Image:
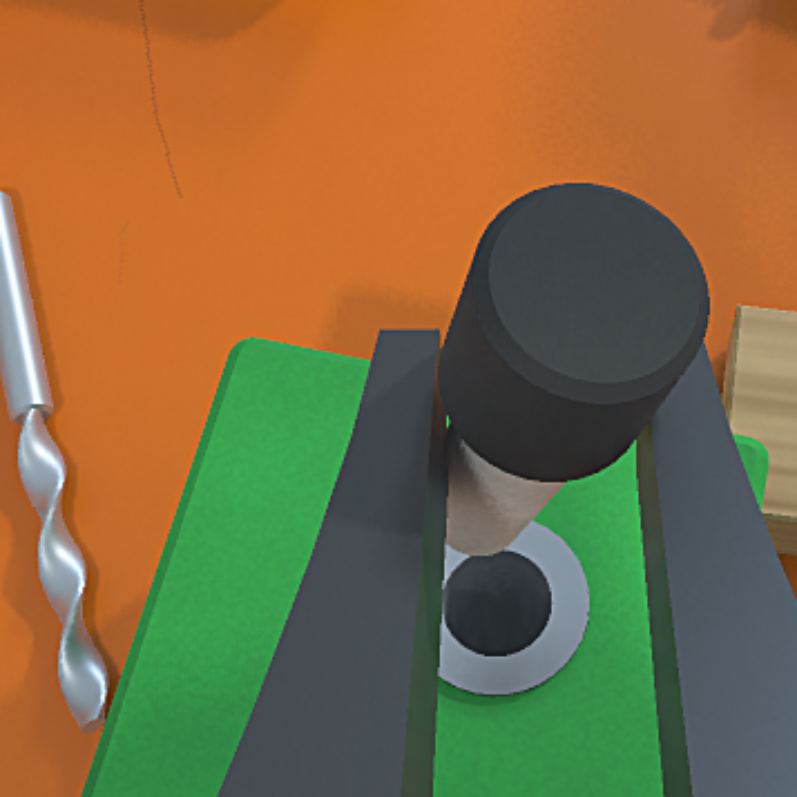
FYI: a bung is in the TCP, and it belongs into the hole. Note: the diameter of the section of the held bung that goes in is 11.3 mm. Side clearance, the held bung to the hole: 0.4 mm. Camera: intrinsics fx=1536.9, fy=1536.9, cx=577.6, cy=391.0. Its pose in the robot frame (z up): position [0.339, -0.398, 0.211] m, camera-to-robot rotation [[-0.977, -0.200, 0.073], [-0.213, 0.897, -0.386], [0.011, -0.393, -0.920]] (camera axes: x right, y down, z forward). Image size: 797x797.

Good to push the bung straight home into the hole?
Not yet. Swing the bung's top 12° left, pivoting on its leading end. Move the bung 0.6 mm right. Then guide it straight in.

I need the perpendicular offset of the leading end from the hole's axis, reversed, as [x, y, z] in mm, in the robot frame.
[-0.7, 0.0, 0.0]

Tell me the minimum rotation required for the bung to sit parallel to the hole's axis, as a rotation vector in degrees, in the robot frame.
[-3, 12, 0]

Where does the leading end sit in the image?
(477, 511)

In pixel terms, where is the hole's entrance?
(496, 602)

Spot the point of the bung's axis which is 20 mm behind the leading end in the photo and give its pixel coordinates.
(518, 432)

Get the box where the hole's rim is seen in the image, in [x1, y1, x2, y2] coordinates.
[442, 549, 551, 656]

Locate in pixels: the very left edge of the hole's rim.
(442, 610)

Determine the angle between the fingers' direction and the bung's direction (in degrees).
62

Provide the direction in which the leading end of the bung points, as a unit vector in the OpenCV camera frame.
[-0.22, 0.38, 0.90]

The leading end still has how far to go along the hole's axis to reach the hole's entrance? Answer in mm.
30.7 mm

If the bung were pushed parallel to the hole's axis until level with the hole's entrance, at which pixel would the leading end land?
(490, 601)

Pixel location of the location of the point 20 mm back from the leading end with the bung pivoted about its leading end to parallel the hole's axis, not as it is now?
(464, 430)
